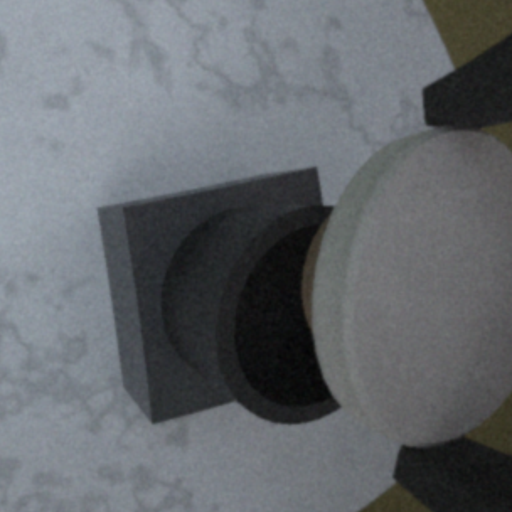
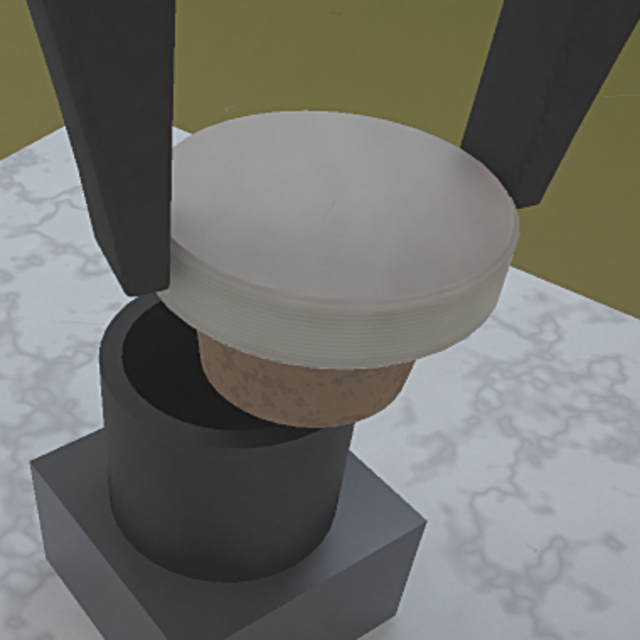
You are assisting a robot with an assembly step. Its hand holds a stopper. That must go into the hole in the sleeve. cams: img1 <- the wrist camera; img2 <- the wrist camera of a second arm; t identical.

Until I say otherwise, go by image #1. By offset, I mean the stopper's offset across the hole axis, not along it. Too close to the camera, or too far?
Too far.
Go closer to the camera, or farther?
Closer.
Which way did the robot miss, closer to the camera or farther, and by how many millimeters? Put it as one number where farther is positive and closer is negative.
+7 mm
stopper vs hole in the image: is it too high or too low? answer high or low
high
